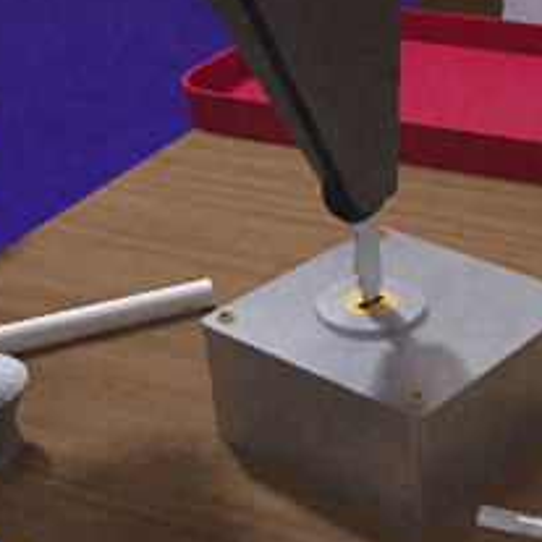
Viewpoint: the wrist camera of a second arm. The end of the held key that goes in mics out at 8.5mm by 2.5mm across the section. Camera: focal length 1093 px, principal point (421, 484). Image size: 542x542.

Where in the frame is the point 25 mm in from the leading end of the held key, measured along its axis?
(360, 217)
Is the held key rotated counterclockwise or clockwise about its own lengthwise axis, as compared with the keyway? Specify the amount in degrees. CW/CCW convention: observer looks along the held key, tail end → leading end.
Hard to tell from this view: somewhere between 43° clockwise and 4° clockwise. A closer look or another angle would help.
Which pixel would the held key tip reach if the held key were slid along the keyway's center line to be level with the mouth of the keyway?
(368, 302)
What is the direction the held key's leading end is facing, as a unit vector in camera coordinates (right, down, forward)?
[0.05, 0.72, 0.70]
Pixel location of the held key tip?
(368, 298)
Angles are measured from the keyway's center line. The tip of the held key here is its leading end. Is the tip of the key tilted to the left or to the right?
The tip is tilted to the right.
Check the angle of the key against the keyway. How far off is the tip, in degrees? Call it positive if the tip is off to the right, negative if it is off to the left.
+3°
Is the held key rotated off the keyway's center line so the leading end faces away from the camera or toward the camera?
away
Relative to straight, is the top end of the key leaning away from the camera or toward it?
It leans 6 degrees toward the camera.
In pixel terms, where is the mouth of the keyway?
(370, 301)
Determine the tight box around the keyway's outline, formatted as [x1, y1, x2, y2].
[355, 293, 385, 310]
